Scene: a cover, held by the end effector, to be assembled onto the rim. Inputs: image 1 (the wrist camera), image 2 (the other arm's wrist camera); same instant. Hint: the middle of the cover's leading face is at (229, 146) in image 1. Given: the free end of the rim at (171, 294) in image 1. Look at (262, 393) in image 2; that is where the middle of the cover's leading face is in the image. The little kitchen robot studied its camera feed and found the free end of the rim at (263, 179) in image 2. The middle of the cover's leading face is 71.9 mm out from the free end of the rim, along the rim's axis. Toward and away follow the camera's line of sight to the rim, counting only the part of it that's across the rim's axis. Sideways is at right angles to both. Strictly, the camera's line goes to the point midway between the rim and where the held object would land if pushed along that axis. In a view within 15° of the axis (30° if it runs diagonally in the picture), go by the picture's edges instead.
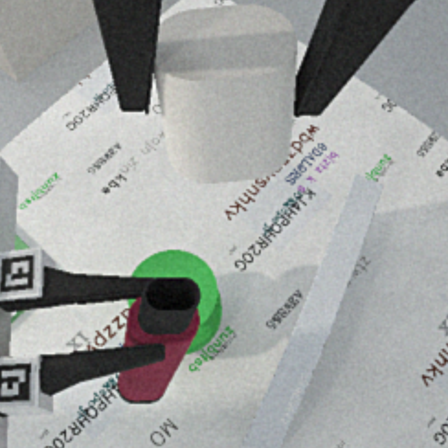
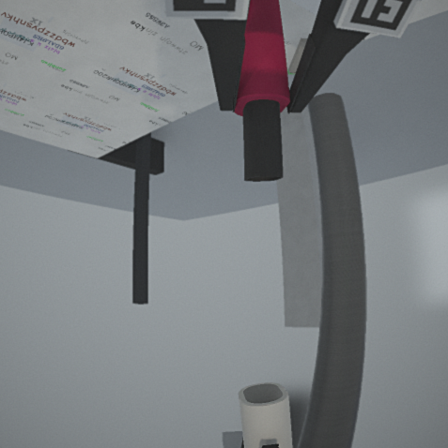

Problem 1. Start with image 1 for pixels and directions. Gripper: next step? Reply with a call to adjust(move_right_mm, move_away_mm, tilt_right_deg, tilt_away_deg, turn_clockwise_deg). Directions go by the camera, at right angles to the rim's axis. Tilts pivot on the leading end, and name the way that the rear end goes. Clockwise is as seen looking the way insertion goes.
adjust(-1.7, -2.7, 13, -2, 0)
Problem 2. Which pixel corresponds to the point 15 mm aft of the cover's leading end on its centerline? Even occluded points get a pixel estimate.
(225, 86)
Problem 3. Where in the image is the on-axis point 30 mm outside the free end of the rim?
(185, 251)
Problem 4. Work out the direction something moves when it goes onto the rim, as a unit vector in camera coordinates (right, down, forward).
[-0.01, 0.42, 0.91]
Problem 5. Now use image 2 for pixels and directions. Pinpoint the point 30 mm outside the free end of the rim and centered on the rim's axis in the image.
(263, 279)
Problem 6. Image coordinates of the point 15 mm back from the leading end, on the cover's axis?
(266, 429)
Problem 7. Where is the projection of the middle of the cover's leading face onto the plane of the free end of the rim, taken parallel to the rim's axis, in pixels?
(267, 179)
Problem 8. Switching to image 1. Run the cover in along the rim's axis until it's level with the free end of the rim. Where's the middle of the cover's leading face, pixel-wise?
(180, 287)
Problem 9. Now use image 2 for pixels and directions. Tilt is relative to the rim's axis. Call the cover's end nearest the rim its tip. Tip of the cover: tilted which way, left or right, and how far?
9° to the left
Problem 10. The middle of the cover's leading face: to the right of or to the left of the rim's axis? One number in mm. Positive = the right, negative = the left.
1
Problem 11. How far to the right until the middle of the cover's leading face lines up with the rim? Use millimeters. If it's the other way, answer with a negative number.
-1
